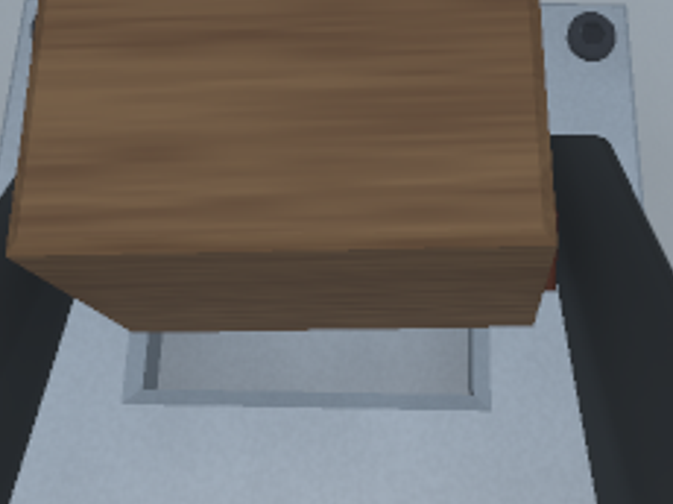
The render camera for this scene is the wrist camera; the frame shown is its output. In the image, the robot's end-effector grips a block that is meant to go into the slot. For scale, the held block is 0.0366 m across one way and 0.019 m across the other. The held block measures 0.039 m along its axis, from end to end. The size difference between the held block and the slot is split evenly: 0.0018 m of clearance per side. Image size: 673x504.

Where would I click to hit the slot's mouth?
(310, 291)
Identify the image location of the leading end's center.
(333, 225)
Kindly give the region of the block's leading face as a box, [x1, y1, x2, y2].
[145, 131, 522, 323]
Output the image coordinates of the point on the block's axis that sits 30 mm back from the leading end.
(296, 141)
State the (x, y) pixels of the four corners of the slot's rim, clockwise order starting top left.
(159, 197), (470, 202), (474, 392), (139, 386)
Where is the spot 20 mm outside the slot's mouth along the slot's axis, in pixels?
(300, 253)
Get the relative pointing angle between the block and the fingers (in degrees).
45°
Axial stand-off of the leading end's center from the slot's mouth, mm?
Can't tell exactly from nearly end-on: roughly 40 to 58 mm. A side view would settle it.
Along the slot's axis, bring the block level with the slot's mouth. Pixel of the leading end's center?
(347, 314)
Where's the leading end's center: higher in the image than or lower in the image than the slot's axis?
lower
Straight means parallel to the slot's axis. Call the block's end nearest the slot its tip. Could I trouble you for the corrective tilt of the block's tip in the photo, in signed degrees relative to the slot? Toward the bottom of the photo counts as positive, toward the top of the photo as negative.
+3°
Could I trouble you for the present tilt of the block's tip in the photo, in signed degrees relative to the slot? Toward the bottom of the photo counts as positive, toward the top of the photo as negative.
-3°
